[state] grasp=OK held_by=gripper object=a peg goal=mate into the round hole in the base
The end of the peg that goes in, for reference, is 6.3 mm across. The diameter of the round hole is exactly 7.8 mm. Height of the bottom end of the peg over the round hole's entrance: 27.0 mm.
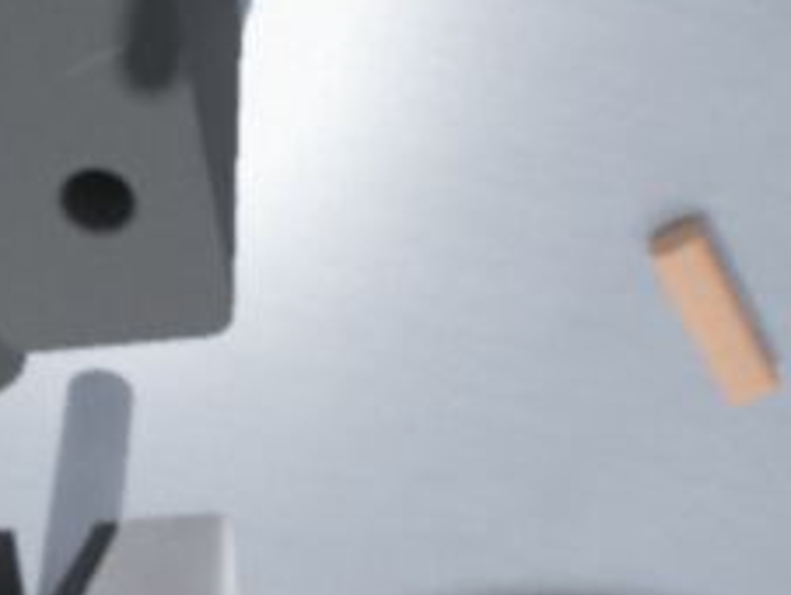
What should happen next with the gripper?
Move the peg 3 mm left. Then push it straight in.
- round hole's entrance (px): (97,202)
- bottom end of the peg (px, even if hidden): (101,387)
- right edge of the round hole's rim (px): (134,208)
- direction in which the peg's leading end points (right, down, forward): [0.00, -0.79, 0.62]
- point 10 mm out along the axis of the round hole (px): (89,263)
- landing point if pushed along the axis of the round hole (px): (123,208)
